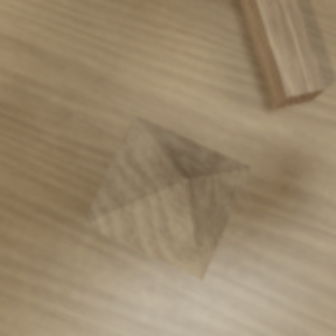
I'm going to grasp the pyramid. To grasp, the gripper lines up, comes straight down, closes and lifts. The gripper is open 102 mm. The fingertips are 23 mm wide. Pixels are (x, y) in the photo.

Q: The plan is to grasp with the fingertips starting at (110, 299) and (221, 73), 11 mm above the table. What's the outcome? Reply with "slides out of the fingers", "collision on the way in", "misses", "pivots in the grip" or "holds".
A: slides out of the fingers
